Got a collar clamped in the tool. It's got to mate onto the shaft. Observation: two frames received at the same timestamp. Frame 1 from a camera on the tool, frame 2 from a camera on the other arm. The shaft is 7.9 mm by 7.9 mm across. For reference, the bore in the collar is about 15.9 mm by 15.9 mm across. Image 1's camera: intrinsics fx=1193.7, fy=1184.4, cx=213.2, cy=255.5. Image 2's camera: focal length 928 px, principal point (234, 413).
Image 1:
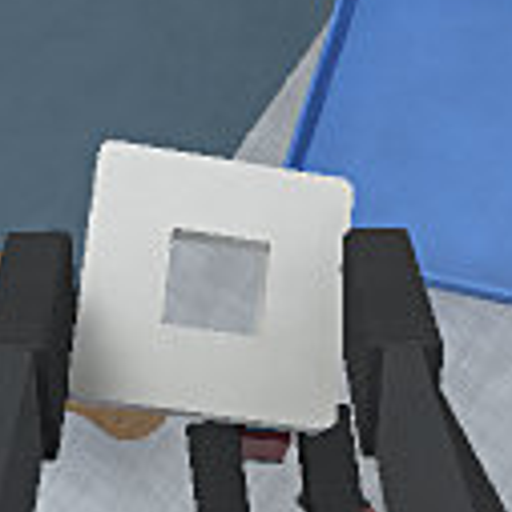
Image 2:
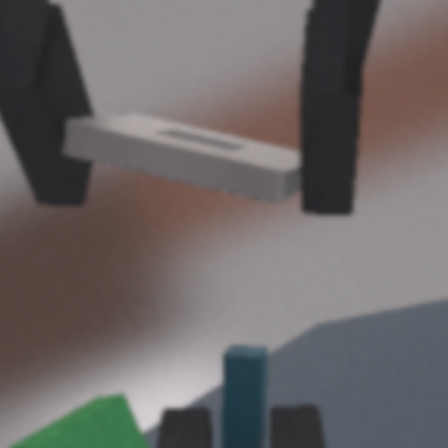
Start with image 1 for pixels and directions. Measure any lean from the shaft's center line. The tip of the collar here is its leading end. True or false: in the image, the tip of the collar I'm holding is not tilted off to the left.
False
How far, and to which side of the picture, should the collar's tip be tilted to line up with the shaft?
11° to the right
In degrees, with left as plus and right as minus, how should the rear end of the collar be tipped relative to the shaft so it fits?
+11°
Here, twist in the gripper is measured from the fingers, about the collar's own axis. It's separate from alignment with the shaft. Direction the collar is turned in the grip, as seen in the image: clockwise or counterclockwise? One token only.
clockwise
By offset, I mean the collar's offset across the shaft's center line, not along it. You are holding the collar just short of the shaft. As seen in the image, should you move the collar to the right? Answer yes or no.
Yes
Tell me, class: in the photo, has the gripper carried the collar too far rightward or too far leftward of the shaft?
It has carried it too far leftward.
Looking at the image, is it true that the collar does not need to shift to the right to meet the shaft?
No
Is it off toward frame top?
Yes
